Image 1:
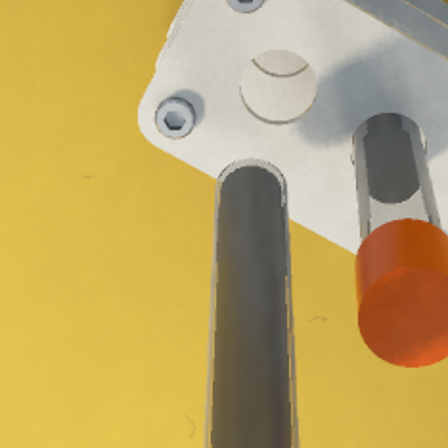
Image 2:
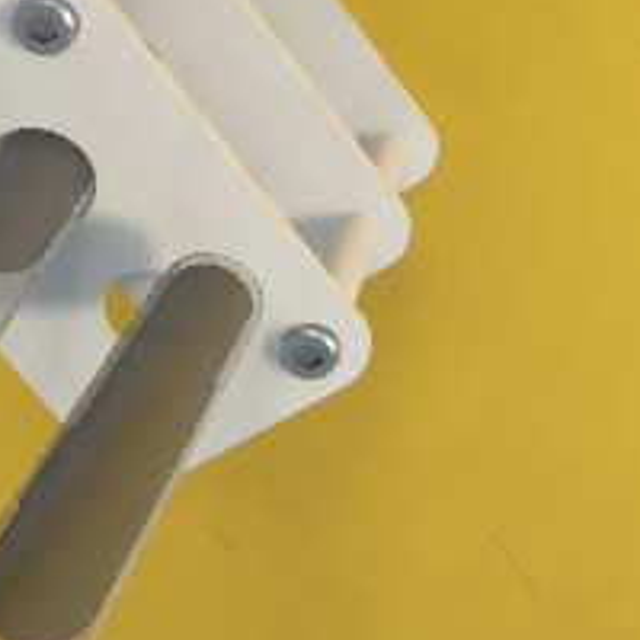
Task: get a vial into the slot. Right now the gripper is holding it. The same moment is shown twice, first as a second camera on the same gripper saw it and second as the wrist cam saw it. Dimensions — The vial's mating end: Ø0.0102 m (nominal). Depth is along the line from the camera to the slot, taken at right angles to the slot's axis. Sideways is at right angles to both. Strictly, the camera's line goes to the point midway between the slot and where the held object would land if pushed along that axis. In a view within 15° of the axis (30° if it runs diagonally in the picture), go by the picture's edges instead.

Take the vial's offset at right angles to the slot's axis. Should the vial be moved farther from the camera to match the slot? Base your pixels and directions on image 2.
Yes

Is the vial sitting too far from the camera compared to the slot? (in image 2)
No

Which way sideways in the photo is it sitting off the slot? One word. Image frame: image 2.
right

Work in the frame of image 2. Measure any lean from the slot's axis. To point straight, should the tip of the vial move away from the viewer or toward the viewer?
toward
